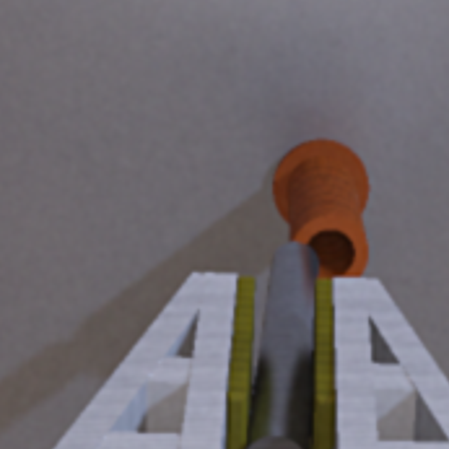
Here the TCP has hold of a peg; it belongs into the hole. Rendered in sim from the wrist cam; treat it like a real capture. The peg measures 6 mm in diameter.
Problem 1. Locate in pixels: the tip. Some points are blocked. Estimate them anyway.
(295, 265)
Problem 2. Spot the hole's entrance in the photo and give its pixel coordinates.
(329, 253)
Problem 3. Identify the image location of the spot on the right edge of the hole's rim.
(355, 251)
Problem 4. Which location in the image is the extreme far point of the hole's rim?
(332, 278)
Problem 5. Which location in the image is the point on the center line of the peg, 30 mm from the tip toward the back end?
(282, 394)
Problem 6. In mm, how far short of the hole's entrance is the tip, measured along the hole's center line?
1.3 mm
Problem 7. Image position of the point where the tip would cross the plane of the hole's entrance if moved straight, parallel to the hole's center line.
(294, 260)
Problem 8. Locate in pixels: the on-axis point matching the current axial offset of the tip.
(330, 258)
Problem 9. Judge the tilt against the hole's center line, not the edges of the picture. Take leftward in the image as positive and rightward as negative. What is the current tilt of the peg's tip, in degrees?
-4°
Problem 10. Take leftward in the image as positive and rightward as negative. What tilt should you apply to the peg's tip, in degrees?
4°
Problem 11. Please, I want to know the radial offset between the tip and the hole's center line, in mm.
4.5 mm
